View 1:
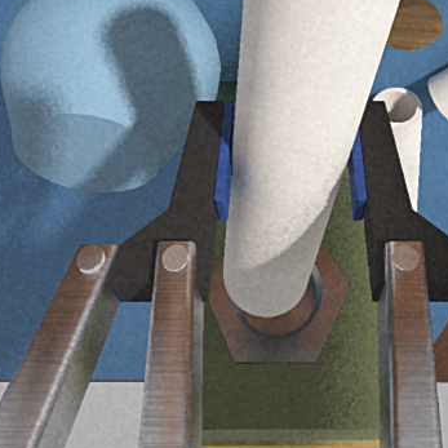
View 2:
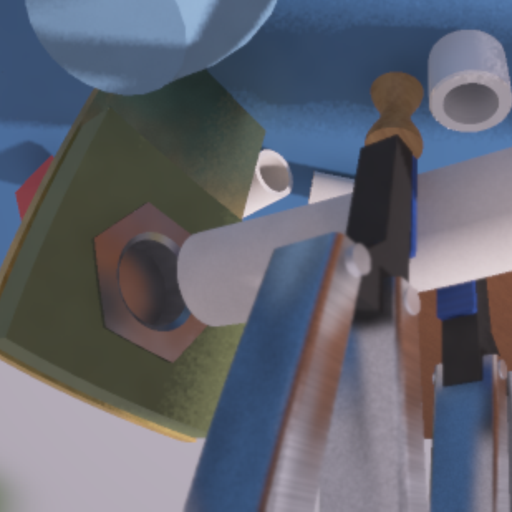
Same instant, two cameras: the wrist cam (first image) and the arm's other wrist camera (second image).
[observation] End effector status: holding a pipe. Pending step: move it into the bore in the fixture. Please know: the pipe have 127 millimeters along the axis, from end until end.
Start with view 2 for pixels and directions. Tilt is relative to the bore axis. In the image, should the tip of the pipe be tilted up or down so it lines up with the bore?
down
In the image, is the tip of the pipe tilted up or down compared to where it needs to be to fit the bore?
up
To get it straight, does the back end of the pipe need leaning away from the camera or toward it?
Toward the camera
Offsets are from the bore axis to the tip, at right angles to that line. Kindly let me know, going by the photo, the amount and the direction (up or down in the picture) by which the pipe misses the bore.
Down, 2.9 mm
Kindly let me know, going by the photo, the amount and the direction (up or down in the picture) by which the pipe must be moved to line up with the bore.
Up, 2.9 mm
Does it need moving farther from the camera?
Yes.
